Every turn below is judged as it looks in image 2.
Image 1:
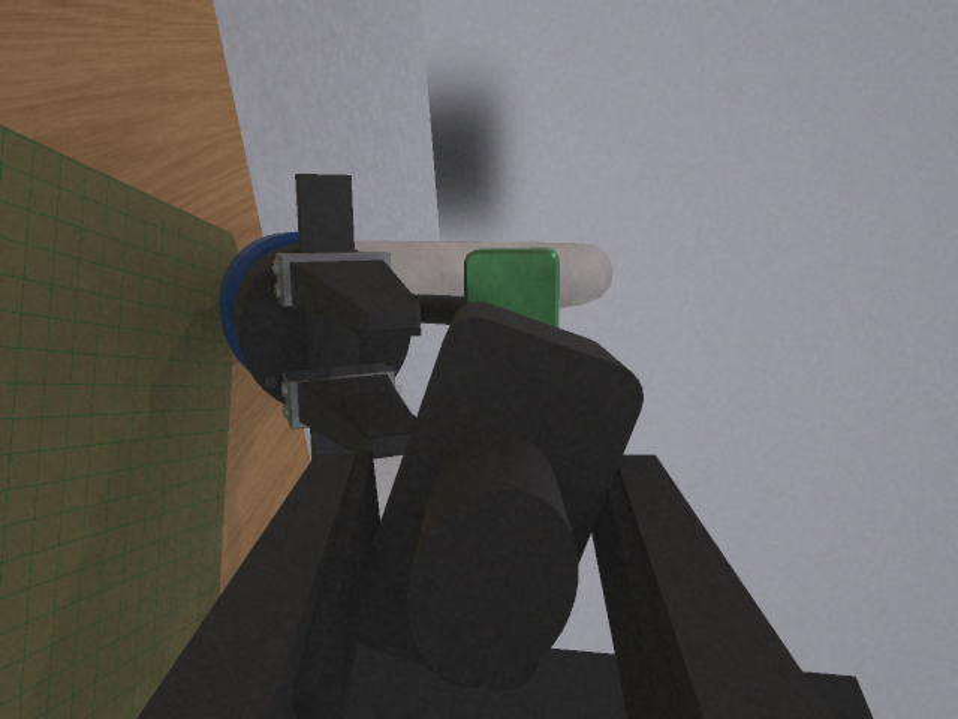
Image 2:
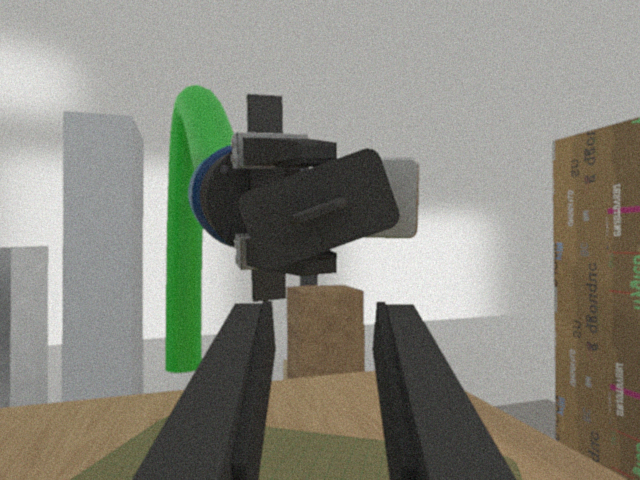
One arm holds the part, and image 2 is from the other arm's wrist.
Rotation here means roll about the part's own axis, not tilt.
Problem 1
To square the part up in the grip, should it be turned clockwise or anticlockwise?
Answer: clockwise
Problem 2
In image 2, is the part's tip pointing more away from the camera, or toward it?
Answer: toward
